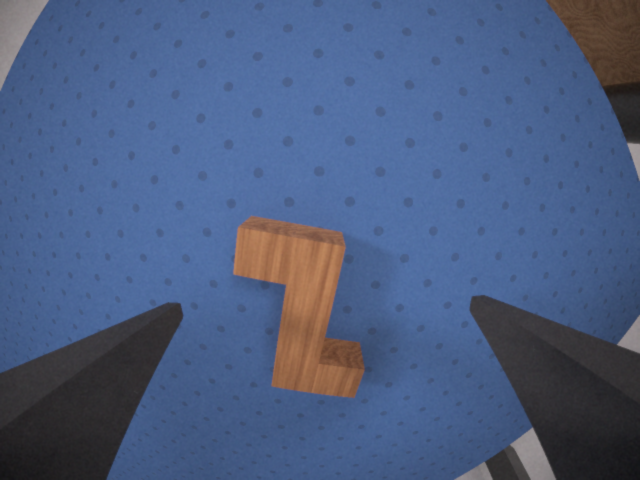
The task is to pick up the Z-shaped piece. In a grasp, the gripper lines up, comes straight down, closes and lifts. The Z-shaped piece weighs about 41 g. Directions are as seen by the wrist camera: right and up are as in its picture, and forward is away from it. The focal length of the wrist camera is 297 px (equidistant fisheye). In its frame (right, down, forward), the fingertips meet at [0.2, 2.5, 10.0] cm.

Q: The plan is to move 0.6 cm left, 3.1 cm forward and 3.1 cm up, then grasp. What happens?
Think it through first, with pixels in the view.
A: Open fingertips: [197, 229] and [428, 223]
Their height above the table: 1.2 cm
Way in: clear.
The fingers overlap it by 1.2 cm from their tips.
They meet a corner or a slope.
That's too steep for friction to hold.
Answer: It slips out as the fingers close.
